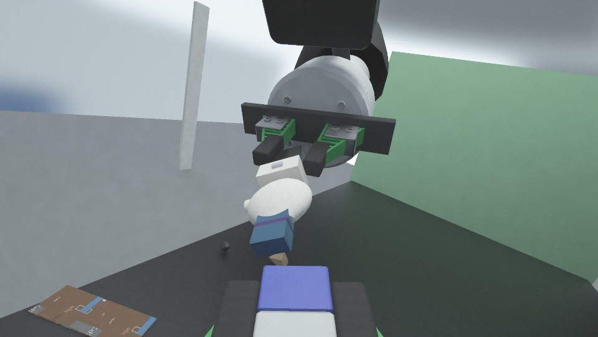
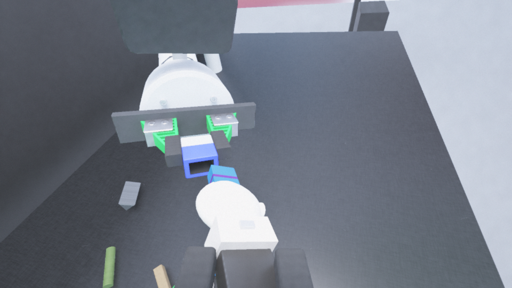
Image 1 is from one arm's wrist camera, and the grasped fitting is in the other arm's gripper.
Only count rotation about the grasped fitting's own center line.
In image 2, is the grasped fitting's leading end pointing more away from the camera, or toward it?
Away
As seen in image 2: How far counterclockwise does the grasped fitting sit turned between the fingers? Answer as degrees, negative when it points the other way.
-19
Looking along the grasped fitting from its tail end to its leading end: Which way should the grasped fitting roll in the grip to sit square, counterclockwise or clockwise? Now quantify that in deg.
Counterclockwise, 19°
